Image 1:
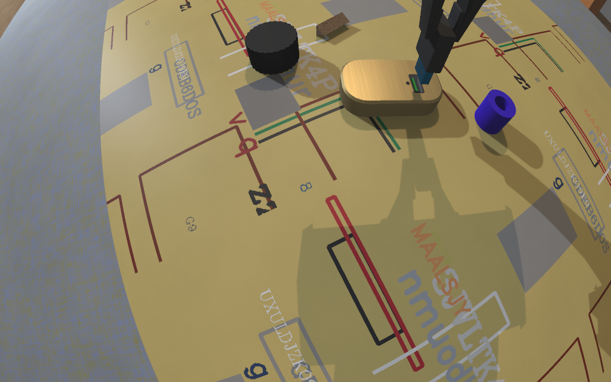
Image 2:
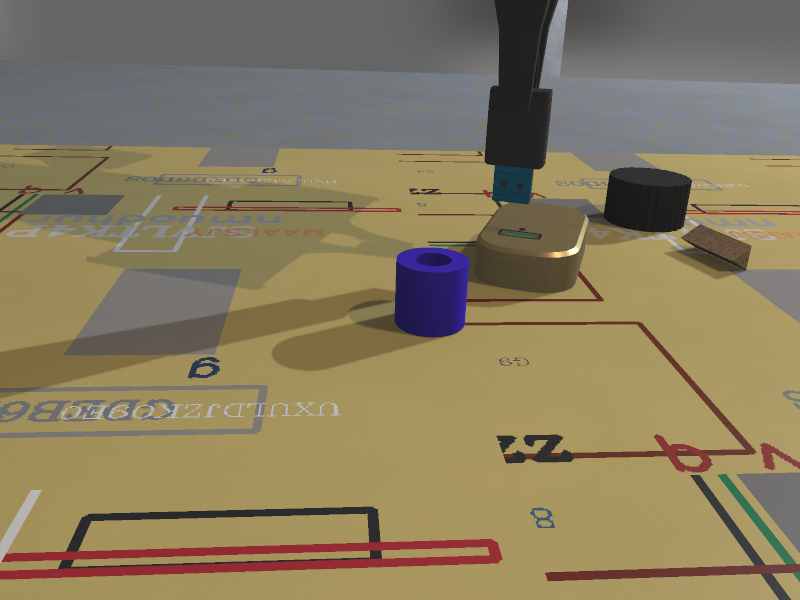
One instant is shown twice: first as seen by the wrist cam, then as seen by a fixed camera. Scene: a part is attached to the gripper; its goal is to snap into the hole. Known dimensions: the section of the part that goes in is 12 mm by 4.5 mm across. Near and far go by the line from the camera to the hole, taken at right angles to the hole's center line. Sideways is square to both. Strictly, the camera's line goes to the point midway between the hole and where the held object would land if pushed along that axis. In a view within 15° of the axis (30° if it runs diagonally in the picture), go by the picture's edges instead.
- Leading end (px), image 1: [421, 76]
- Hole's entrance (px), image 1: [416, 83]
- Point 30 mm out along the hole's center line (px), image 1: [431, 43]
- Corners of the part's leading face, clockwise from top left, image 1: [414, 67], [422, 68], [428, 84], [420, 84]
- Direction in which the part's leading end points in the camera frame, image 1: [0.05, 0.34, 0.94]
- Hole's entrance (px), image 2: [519, 234]
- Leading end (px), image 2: [511, 200]
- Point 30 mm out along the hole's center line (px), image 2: [528, 142]
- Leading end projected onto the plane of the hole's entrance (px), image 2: [508, 231]
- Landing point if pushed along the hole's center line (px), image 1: [416, 88]
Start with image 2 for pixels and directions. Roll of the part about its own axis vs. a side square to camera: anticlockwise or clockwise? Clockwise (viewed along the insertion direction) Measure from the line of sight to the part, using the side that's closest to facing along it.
Clockwise
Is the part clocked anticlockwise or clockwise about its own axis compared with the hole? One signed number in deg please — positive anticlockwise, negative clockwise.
0
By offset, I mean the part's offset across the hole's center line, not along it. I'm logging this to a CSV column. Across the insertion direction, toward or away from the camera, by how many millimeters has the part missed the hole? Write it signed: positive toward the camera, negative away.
-1.8
